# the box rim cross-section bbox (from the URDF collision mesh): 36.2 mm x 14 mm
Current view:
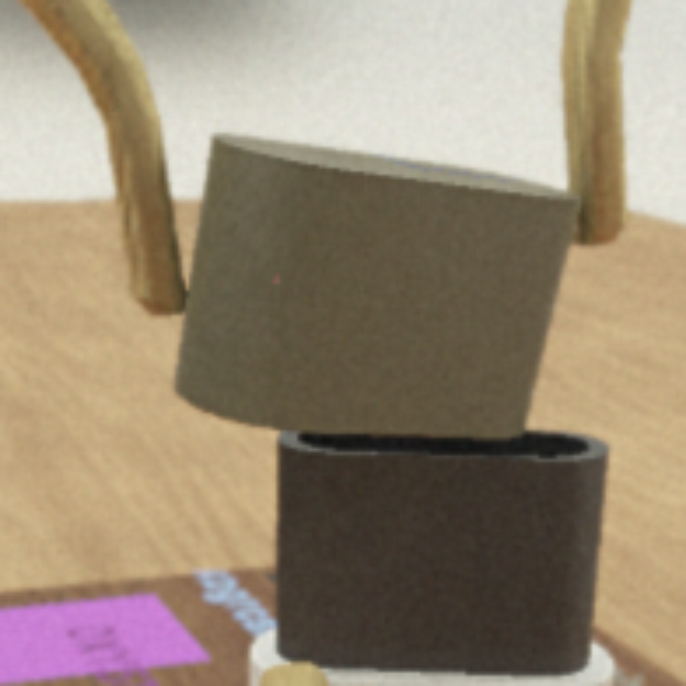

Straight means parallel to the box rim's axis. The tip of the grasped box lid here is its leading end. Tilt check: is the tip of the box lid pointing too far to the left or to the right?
left
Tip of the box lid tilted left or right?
Left
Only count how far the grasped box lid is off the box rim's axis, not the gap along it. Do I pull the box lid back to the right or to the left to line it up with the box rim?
right
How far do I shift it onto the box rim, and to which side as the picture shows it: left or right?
9.5 mm to the right
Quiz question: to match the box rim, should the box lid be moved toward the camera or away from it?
Away from it
